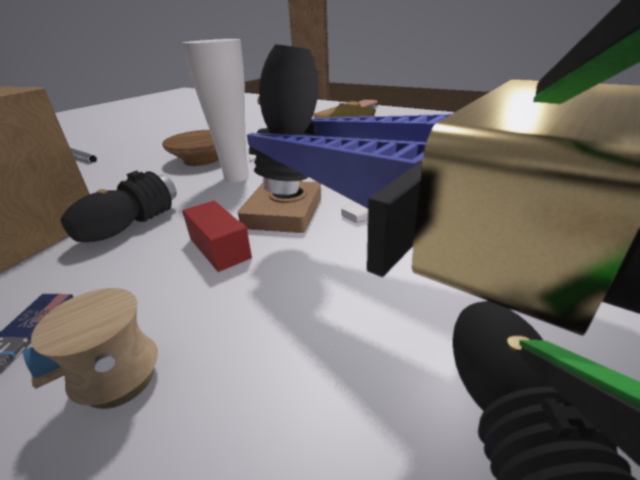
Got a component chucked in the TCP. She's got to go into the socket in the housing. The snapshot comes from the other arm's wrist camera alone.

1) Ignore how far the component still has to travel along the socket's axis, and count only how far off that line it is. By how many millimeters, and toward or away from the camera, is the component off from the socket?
42.7 mm toward the camera.

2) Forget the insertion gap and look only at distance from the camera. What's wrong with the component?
Too close to the camera.

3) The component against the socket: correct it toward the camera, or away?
away

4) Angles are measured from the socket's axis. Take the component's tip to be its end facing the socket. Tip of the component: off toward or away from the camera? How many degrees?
Toward, 4°

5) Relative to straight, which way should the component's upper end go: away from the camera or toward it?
Its upper end should go toward the camera.

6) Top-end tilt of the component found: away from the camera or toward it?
The top end is tilted 4° away from the camera.

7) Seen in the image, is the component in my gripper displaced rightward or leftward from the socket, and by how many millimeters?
Leftward, 4.5 mm

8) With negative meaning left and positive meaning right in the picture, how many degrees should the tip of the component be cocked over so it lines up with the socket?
11°

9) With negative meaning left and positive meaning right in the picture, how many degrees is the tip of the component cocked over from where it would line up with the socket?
-11°

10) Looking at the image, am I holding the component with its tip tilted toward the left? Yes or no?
Yes
